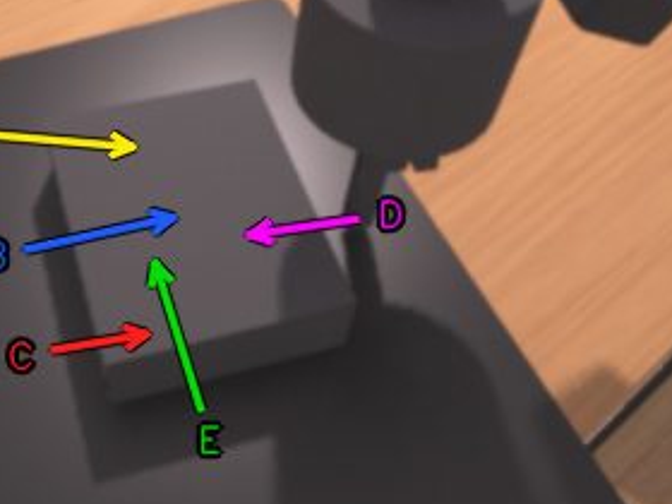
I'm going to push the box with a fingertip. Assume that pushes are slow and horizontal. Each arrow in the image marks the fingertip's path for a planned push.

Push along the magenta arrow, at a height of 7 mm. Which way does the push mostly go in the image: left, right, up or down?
left

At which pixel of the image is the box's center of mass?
(189, 228)

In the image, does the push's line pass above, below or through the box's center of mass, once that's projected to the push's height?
Through it

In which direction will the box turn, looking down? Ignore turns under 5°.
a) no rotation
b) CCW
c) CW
a
